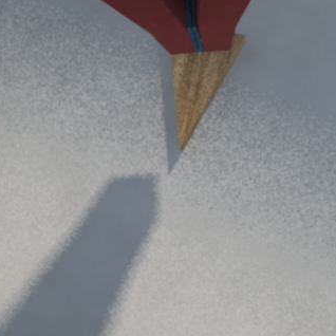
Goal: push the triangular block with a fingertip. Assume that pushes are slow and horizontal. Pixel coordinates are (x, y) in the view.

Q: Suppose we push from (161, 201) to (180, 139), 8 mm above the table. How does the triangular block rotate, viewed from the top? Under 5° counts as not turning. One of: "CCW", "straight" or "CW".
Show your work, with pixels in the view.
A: In the view, it goes mostly up.
The center of mass is at (199, 70).
The push's line passes through the center of mass.
Pushing up, through the center of mass, slides it with almost no turn.
Answer: straight
